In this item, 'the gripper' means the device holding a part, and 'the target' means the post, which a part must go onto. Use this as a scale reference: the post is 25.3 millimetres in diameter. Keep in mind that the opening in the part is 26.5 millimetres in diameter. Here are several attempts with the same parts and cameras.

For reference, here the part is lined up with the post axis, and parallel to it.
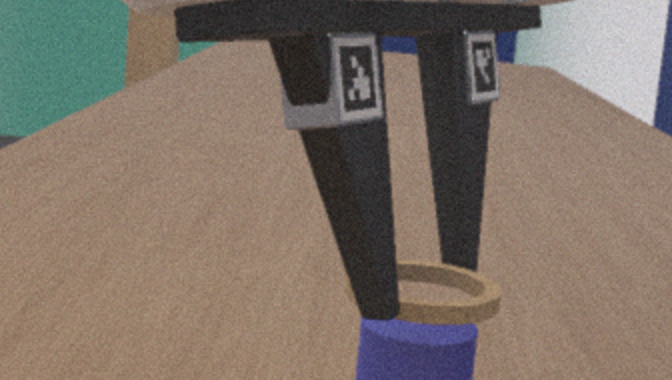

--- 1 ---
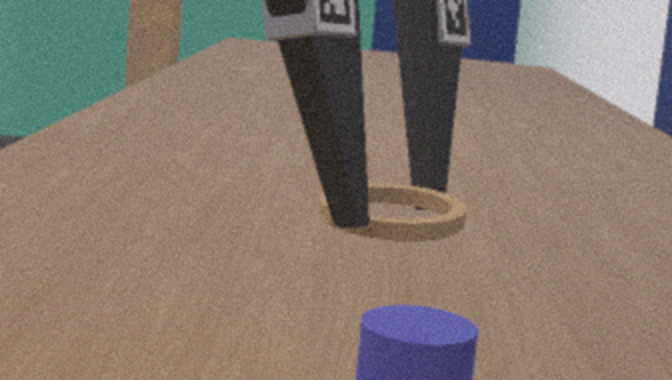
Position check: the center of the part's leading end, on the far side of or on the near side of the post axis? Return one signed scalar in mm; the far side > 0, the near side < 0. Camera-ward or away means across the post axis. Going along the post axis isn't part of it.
16.4
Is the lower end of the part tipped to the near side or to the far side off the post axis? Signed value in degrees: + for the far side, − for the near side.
3.1
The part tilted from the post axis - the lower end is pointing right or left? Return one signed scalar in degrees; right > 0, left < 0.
1.1
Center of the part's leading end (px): [392, 219]

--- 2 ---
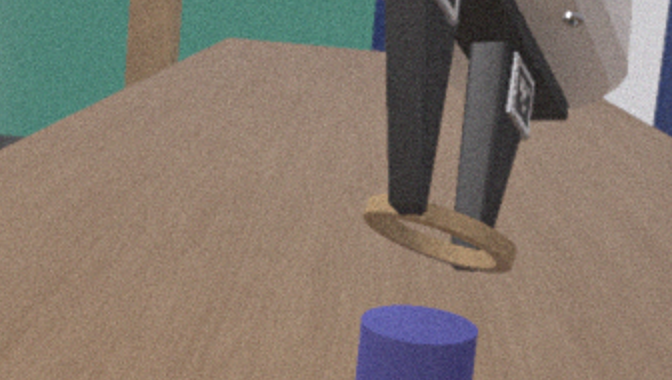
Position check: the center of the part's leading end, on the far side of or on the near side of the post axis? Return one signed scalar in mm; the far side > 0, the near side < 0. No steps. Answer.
-1.4
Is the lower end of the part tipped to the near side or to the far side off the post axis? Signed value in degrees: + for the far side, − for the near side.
-26.5
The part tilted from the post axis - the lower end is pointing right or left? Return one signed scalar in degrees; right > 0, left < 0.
-13.0
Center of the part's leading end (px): [435, 243]

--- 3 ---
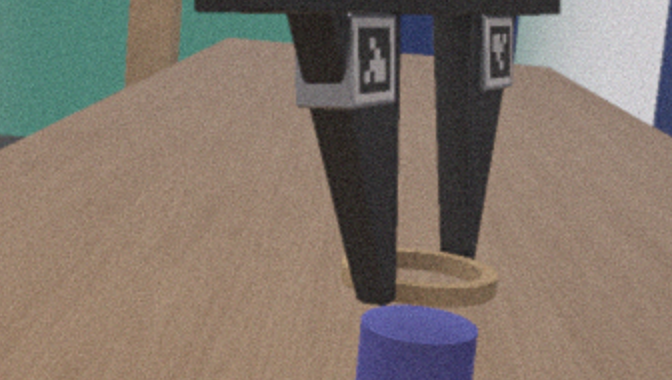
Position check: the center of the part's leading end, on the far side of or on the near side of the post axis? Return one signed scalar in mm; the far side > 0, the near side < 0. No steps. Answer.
-2.4
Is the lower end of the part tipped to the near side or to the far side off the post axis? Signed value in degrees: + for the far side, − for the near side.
-1.9
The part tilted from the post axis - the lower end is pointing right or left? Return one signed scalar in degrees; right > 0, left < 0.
0.1
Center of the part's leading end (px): [418, 284]

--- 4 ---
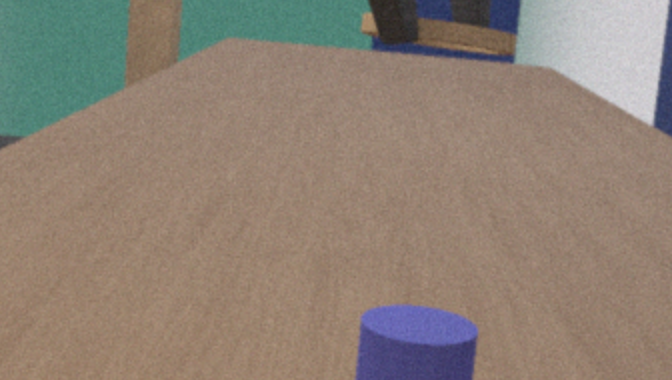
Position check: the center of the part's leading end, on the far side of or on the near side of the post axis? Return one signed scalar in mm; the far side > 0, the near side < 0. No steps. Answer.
7.4
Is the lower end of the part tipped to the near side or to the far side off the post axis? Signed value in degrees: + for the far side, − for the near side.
-6.2
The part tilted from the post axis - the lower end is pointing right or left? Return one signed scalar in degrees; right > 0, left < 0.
-2.8
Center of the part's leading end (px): [437, 44]

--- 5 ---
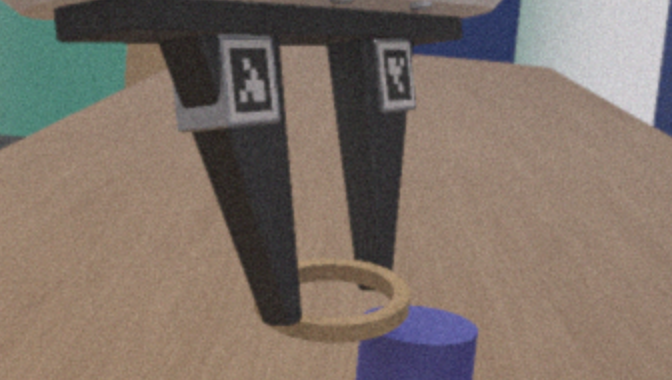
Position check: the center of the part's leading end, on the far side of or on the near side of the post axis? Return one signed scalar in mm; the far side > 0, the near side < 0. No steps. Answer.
-2.6
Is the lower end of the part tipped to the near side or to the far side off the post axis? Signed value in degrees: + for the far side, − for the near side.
8.2
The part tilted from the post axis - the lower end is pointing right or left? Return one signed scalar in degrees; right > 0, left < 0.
3.0
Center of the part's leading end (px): [331, 306]

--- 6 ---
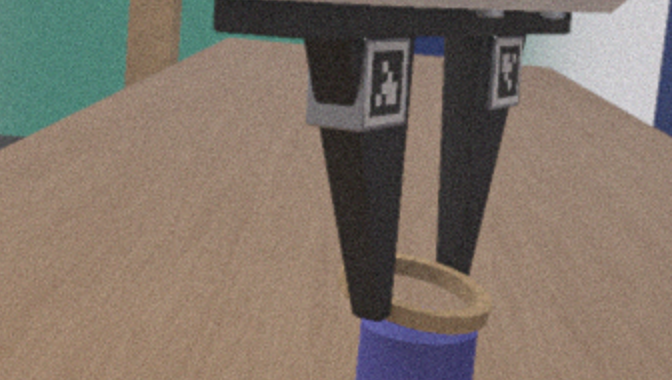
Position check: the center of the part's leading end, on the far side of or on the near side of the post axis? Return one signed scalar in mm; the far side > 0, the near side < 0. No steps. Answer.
0.2
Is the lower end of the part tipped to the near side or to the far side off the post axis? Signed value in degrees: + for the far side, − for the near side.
3.9
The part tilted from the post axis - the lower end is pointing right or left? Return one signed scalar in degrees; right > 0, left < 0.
-8.9
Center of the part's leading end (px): [412, 299]

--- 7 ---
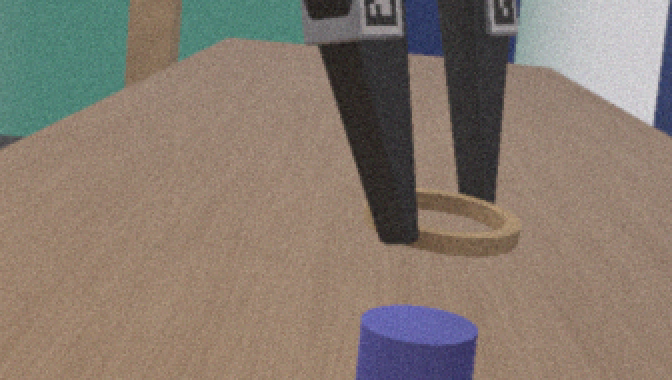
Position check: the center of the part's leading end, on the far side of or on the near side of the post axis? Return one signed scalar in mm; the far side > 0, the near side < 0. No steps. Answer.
-1.1
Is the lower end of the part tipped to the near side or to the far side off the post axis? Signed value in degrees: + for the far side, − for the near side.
3.7
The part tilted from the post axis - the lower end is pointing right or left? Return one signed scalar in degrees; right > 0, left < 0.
-3.5
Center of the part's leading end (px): [440, 229]
